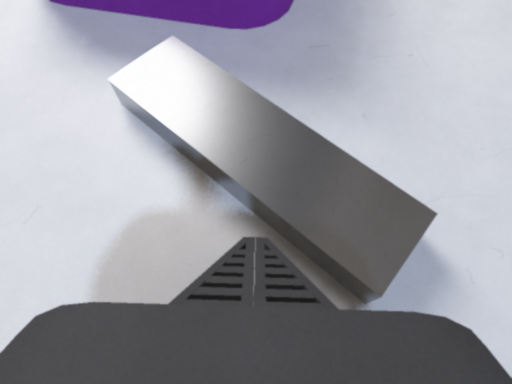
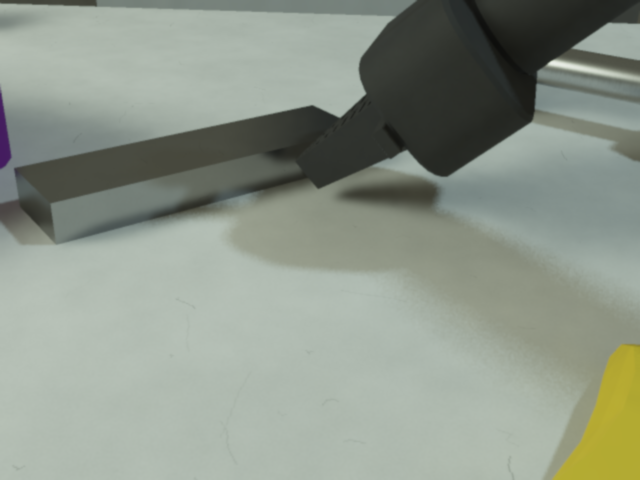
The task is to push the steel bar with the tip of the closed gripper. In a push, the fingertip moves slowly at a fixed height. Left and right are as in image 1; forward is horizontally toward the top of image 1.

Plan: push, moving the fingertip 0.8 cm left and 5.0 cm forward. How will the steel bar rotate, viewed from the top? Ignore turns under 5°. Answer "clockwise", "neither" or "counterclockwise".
neither

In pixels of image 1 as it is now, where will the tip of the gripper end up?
(237, 152)

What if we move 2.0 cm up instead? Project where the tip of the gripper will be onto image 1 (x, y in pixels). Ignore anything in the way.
(255, 240)

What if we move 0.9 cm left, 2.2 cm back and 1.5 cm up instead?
(227, 305)

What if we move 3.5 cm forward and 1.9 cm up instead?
(255, 156)
